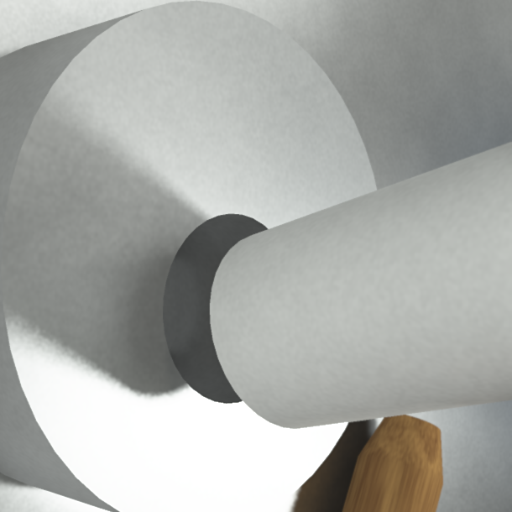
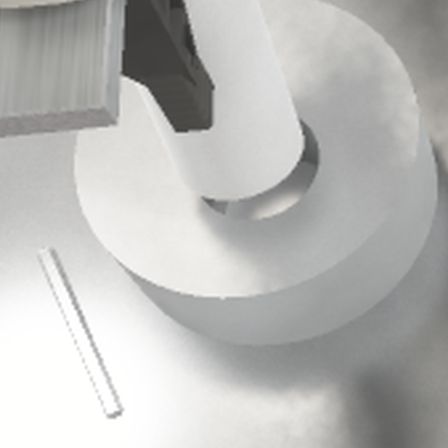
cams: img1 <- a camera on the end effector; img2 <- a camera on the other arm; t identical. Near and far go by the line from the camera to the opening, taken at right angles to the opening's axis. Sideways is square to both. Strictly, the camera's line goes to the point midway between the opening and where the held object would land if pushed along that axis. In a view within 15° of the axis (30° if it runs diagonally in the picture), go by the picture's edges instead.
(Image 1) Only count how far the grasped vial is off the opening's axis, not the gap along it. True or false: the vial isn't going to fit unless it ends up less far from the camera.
False
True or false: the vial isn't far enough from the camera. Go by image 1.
True
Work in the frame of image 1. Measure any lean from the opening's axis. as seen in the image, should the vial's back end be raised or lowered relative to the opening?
it should be lowered.
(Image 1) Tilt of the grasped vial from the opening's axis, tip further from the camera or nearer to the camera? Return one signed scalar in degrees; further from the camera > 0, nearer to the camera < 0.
2
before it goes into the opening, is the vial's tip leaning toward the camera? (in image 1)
no
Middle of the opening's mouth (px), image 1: (234, 308)
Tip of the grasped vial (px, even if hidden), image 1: (278, 330)
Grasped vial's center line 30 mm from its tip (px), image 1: (477, 281)
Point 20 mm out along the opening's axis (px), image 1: (349, 314)
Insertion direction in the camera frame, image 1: [-0.60, 0.01, 0.80]
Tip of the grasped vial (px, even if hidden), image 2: (240, 153)
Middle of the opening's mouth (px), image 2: (256, 162)
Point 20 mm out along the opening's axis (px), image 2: (231, 117)
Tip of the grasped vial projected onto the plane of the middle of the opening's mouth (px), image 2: (251, 173)
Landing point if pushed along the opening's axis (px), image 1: (229, 326)
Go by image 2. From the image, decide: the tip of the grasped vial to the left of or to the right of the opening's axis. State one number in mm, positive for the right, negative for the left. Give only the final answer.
-1.9
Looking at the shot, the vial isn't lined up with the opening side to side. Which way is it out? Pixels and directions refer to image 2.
Left
